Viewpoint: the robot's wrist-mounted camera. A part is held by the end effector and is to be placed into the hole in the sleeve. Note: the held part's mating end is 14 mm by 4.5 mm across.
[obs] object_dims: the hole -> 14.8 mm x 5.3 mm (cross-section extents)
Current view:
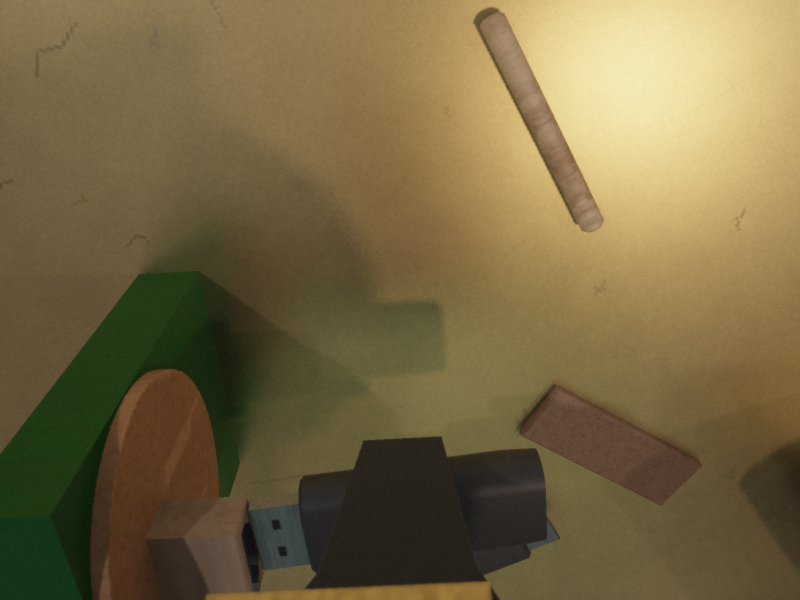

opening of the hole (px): (251, 555)
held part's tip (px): (256, 532)
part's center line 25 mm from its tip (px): (396, 513)
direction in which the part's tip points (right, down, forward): [-0.99, 0.13, -0.02]
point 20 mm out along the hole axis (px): (366, 551)
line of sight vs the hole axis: 75.8°
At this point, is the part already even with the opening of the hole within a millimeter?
yes
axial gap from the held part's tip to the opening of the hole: 0.5 mm
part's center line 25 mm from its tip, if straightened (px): (397, 526)
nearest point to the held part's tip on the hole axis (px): (254, 555)
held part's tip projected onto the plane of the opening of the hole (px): (253, 532)
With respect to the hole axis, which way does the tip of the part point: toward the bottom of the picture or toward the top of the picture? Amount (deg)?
5.0° down
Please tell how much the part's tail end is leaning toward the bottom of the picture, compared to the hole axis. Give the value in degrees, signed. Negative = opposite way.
-5.0
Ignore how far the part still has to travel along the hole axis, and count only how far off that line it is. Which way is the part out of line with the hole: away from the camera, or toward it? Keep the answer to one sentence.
It is out of line away from the camera.
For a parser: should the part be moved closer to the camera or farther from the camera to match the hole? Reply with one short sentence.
It should be moved closer to the camera.
